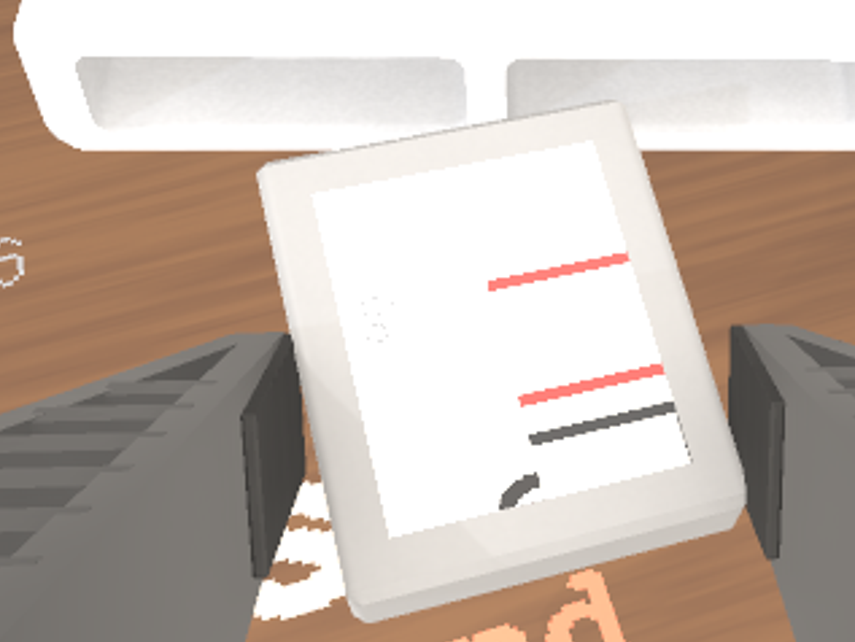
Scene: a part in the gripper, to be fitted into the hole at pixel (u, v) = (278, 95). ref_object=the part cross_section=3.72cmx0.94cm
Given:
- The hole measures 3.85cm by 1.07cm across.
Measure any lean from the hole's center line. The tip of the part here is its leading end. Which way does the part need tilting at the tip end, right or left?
Right
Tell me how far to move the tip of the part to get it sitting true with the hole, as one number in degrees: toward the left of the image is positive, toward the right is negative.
-15°
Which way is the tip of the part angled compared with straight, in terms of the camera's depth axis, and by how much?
Toward the camera, 13°
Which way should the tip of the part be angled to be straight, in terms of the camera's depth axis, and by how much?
Away from the camera, 13°
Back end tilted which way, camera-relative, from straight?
Away from the camera.
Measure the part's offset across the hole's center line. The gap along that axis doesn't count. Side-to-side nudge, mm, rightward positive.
-17.0 mm
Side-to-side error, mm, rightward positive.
17.0 mm
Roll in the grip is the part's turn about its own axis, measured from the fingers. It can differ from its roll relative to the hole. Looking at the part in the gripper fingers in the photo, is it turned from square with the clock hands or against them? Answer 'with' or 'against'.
with
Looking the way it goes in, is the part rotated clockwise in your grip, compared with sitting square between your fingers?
Yes
